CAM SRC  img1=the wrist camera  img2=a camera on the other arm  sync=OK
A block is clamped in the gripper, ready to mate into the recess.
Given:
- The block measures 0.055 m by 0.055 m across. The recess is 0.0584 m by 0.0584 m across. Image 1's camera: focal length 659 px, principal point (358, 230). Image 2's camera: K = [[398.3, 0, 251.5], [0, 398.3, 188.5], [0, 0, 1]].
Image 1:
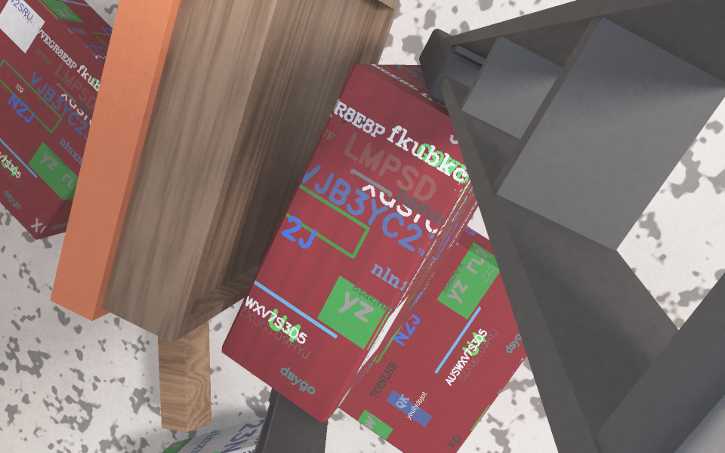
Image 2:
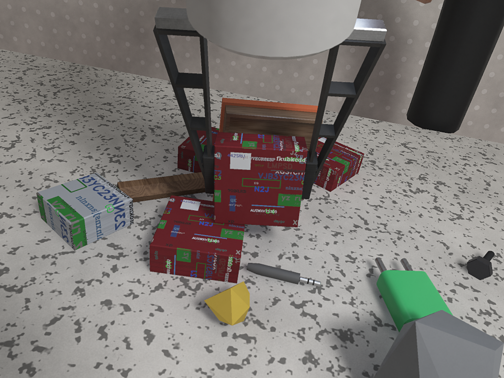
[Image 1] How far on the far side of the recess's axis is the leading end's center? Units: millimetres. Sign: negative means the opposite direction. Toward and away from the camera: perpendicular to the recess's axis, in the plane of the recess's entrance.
6.5

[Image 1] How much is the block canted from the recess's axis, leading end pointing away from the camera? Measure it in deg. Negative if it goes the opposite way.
1

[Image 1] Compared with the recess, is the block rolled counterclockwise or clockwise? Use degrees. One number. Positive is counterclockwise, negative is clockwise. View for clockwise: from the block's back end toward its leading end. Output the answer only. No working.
4

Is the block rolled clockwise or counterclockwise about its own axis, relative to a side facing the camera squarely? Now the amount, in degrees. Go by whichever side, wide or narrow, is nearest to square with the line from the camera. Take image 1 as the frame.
20° counterclockwise

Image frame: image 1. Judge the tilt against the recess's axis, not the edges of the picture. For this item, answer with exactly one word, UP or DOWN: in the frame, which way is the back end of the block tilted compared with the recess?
DOWN

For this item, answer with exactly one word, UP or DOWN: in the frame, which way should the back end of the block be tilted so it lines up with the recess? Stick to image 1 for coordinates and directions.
UP
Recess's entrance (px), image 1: (307, 142)
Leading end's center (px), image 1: (343, 190)
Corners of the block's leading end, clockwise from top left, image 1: (353, 66), (441, 66), (338, 263), (221, 346)
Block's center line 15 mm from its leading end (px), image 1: (407, 230)
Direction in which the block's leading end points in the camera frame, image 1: [-0.83, -0.52, 0.19]
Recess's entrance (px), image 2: (268, 160)
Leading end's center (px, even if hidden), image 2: (258, 172)
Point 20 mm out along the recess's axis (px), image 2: (272, 175)
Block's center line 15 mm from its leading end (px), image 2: (258, 183)
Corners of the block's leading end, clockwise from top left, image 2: (218, 132), (303, 137), (294, 208), (218, 204)
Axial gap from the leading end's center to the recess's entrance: 8.6 mm
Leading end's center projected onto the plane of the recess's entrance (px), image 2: (257, 166)
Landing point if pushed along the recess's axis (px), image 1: (304, 174)

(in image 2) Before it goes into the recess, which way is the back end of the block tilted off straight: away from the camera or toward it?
The back end is tilted 6° toward the camera.

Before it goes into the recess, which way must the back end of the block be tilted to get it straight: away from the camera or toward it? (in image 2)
The back end must be tilted 6° away from the camera.
